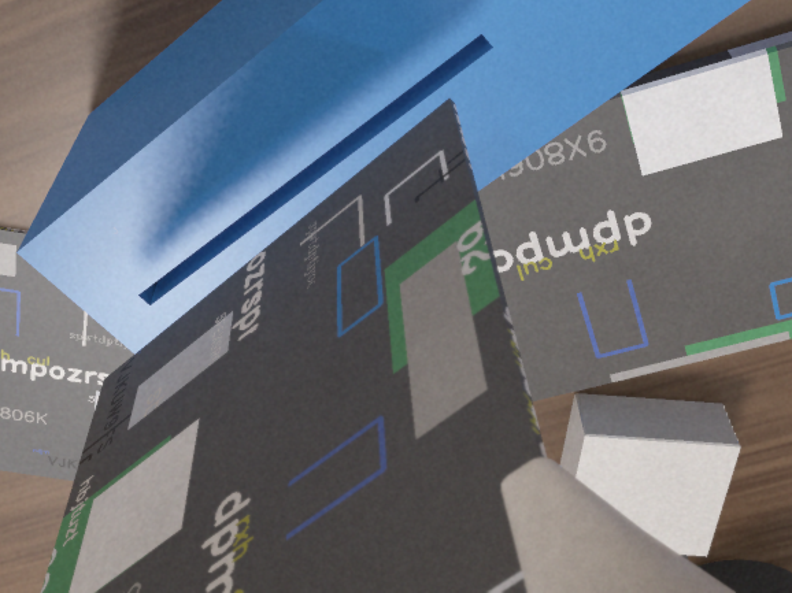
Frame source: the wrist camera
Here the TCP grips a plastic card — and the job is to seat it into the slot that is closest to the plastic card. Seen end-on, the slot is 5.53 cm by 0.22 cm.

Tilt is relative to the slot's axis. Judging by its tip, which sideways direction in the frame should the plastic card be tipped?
Right

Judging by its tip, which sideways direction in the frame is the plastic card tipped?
Left

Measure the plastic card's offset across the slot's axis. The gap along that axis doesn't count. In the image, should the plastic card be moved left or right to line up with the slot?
Right

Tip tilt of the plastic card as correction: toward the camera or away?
As correction, the tip should be tilted 3° toward the camera.

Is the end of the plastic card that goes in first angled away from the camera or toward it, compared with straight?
away

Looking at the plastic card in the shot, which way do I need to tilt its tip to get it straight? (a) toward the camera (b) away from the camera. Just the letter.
a

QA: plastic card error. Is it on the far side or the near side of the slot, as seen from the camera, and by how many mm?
Far side, 3.5 mm
